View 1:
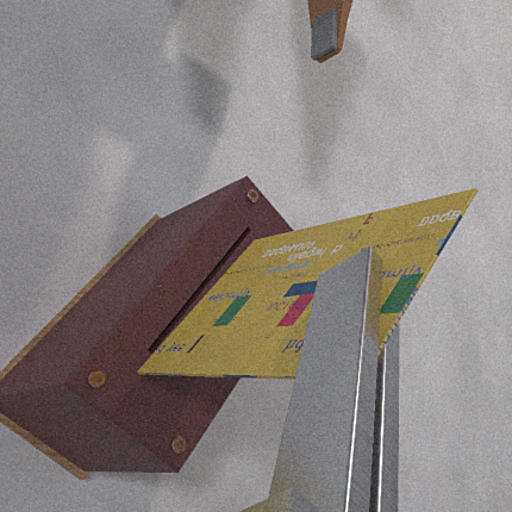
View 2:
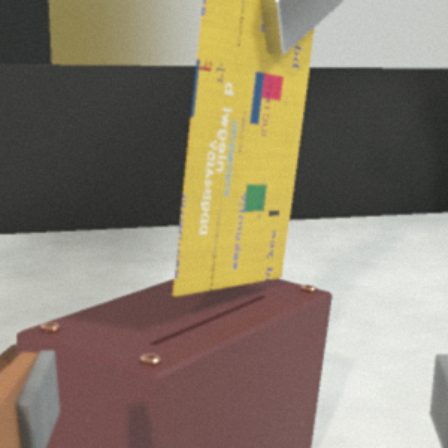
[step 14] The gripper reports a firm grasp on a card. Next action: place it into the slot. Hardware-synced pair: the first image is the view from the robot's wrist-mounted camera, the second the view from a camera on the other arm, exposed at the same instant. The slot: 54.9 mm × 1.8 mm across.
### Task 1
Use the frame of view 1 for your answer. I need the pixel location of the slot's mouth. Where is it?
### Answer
(204, 284)
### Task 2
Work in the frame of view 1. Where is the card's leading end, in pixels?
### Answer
(201, 301)
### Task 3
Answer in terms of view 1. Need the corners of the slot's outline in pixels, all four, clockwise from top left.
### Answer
(247, 227), (250, 231), (153, 352), (148, 348)
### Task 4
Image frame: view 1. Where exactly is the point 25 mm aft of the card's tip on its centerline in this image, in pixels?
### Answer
(250, 295)
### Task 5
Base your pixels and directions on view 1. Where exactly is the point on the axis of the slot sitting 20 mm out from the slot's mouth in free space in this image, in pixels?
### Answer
(243, 271)
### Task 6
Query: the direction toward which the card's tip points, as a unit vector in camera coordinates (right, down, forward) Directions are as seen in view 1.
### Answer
[-0.74, 0.09, 0.67]
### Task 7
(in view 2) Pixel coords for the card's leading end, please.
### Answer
(232, 286)
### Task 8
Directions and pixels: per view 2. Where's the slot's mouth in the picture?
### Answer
(213, 318)
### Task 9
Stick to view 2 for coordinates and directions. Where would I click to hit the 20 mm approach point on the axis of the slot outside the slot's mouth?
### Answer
(220, 243)
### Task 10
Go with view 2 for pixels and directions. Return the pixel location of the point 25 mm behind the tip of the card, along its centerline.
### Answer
(243, 191)
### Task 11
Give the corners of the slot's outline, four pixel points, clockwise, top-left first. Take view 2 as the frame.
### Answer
(150, 343), (261, 295), (266, 297), (156, 345)
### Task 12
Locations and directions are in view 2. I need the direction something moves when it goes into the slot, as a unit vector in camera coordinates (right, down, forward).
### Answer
[-0.10, 0.93, 0.36]
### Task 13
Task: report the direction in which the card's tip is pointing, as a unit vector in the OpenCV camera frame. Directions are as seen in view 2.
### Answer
[-0.12, 0.96, 0.25]
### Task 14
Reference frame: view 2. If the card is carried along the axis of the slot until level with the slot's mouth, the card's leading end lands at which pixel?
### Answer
(229, 310)
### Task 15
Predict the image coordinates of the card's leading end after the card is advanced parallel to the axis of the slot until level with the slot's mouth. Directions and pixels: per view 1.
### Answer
(188, 305)
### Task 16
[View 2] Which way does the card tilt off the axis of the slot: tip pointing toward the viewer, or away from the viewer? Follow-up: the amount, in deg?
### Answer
6 degrees toward
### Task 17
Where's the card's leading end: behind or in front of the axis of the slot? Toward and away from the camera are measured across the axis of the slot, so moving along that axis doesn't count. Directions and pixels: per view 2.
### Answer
Behind
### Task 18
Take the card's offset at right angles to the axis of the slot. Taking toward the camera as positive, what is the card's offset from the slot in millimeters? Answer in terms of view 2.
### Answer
-7.7 mm
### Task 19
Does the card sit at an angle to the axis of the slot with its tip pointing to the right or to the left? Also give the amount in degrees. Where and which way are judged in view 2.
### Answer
1 degree left
